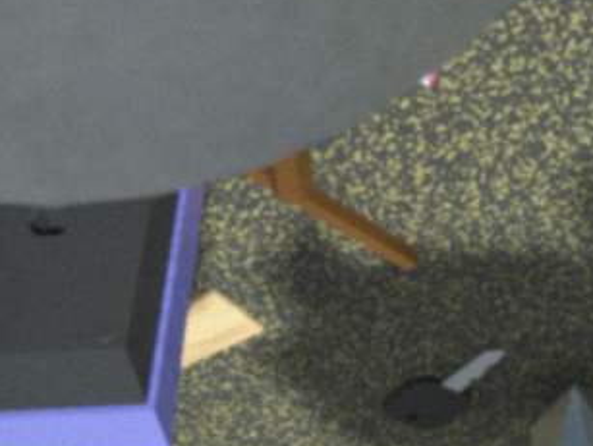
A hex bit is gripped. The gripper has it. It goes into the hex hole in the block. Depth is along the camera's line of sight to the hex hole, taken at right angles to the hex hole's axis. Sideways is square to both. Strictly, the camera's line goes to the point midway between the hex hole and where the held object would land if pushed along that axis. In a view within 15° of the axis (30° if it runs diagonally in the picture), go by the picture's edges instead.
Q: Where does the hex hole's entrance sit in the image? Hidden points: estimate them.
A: (50, 219)
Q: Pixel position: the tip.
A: (293, 191)
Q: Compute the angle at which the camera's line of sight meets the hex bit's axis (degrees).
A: 44°
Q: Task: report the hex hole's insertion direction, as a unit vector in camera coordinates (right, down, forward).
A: [-0.04, 0.65, 0.76]
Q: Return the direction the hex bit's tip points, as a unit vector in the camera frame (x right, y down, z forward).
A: [-0.04, 0.64, 0.77]
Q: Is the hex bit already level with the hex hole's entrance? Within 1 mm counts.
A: no
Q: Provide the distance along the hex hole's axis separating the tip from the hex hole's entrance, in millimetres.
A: 9 mm
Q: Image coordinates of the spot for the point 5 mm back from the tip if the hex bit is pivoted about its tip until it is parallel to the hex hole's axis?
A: (289, 167)
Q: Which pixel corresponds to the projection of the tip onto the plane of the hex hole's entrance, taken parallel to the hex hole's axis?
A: (298, 230)
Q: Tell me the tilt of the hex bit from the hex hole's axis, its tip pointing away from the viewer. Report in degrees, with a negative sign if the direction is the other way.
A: +1
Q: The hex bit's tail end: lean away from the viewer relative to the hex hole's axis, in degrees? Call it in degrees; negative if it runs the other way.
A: -1
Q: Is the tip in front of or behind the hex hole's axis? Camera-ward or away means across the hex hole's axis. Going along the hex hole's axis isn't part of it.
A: in front
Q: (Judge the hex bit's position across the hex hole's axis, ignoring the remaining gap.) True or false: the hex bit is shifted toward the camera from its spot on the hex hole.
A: True
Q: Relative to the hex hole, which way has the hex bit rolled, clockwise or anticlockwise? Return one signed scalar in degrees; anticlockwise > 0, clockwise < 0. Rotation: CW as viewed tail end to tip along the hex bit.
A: -5
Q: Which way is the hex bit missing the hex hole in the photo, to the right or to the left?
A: It's missing it to the right.
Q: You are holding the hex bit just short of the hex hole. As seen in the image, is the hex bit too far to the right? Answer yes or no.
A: Yes
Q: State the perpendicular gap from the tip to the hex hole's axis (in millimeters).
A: 40 mm
